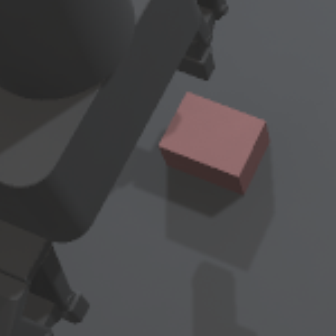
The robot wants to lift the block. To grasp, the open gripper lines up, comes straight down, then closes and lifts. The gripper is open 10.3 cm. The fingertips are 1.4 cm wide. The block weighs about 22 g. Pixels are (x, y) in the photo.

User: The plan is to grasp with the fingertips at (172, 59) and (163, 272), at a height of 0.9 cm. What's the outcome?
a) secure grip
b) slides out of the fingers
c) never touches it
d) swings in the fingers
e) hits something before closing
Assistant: b
